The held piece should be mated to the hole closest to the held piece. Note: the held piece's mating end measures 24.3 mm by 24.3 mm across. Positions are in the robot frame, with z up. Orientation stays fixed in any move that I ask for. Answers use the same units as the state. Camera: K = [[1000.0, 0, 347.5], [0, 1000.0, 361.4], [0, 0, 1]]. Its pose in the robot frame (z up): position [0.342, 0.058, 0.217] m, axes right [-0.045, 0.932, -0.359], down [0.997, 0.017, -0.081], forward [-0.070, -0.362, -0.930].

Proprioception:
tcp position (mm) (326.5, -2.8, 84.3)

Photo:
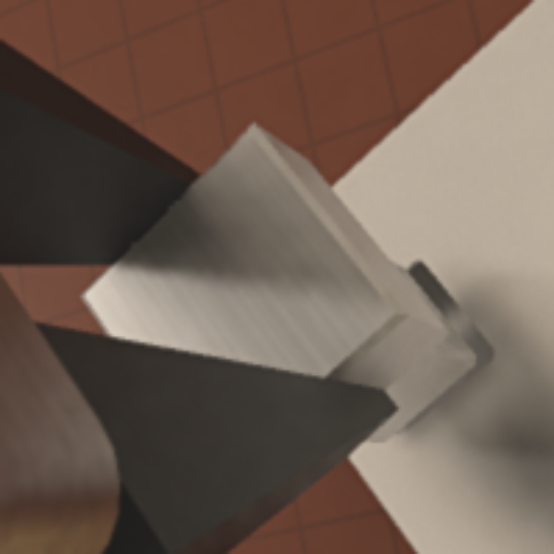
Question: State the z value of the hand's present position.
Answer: 84.3 mm

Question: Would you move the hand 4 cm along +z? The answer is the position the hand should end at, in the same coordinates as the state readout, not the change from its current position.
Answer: (326.5, -2.8, 124.3)

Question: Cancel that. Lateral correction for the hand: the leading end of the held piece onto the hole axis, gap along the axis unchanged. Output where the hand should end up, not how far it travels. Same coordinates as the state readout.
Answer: (324.4, -1.6, 84.3)
